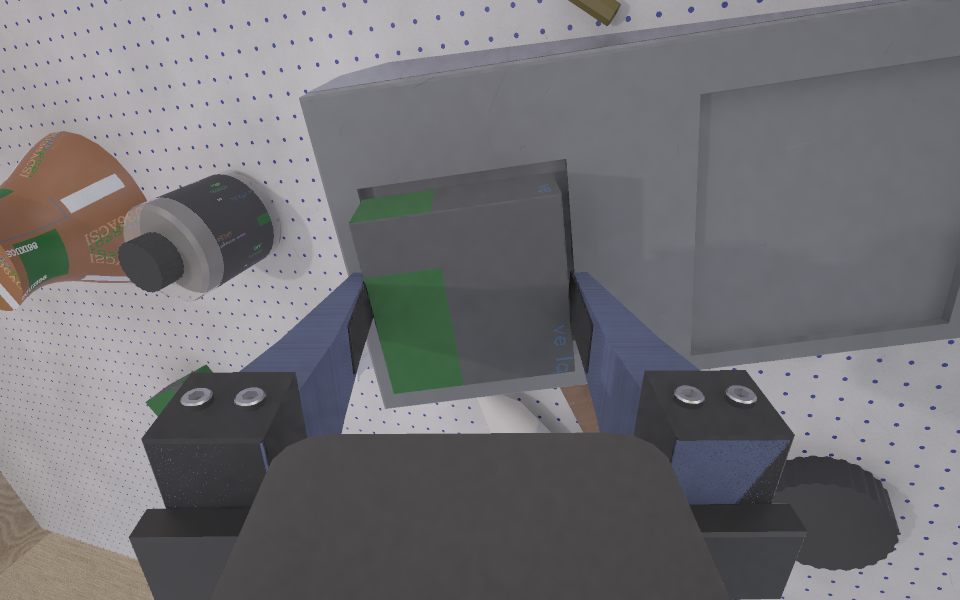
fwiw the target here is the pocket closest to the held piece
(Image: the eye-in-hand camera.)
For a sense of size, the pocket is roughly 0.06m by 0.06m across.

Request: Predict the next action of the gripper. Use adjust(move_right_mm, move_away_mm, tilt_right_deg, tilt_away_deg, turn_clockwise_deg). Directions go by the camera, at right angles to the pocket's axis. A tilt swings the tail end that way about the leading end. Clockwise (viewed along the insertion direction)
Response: adjust(1.8, -0.4, 0, 0, 0)
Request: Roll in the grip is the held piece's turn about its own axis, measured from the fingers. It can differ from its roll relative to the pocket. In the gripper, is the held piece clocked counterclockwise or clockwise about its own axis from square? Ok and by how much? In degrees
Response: 8° counterclockwise
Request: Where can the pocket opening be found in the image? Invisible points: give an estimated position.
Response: (475, 269)
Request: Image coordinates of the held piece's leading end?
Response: (470, 272)
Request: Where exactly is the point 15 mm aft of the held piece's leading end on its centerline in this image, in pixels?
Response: (470, 294)
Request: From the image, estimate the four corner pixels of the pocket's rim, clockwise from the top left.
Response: (356, 189), (566, 158), (579, 339), (400, 362)
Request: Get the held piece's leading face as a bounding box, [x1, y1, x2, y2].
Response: [361, 172, 565, 357]
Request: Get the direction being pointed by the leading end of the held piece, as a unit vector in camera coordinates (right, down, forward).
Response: [-0.02, -0.46, 0.89]
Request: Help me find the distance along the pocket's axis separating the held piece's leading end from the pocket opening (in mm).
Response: 1
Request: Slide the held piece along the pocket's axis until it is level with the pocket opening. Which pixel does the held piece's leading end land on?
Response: (470, 270)
